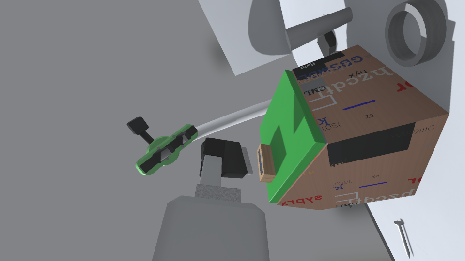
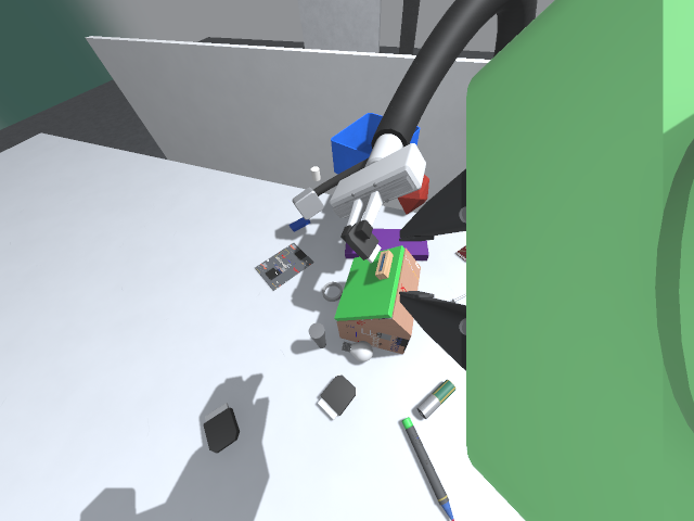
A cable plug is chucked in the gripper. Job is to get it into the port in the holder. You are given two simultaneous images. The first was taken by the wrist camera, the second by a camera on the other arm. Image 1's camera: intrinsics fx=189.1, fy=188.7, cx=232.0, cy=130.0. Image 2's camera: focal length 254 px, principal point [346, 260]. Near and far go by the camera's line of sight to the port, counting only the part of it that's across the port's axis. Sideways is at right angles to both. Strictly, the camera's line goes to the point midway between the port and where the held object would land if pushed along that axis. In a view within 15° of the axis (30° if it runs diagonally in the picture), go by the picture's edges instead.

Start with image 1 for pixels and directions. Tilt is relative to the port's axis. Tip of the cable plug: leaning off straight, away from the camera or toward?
Away

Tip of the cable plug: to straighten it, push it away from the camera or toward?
Toward

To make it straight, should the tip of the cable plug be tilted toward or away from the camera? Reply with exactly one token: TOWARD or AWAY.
TOWARD
